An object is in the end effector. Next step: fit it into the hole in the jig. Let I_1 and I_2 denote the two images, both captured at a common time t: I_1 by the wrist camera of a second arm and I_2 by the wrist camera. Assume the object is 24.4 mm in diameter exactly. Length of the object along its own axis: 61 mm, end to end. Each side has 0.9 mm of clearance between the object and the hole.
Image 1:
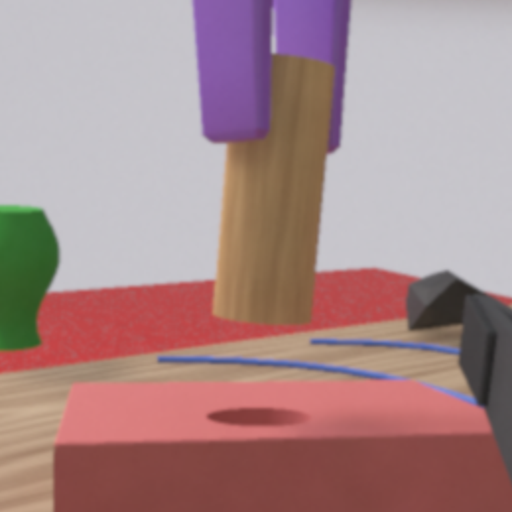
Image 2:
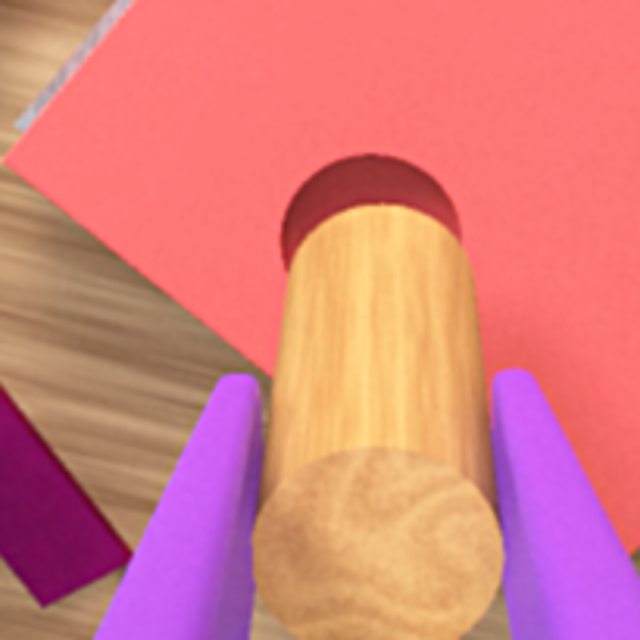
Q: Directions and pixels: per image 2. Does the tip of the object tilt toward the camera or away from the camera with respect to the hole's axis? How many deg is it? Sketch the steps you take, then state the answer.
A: If it were straight, the object would be seen about 19° from end-on
It's seen about 24° from end-on
Its back end leans 24 - 19 = 5° away from the camera, so its tip points toward the camera
Answer: toward, 5°
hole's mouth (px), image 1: (259, 416)
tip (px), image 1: (262, 317)
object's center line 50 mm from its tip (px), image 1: (280, 111)
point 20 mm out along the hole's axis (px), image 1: (260, 336)
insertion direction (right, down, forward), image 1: [-0.02, 1.00, 0.06]
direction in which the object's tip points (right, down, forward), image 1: [-0.09, 0.99, 0.13]
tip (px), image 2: (381, 293)
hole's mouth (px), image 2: (370, 241)
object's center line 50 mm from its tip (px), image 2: (377, 495)
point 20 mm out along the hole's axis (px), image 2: (370, 286)
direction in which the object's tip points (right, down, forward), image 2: [0.03, -0.38, 0.92]
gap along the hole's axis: 24.6 mm
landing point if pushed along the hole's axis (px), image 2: (380, 236)
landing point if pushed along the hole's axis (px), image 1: (260, 415)
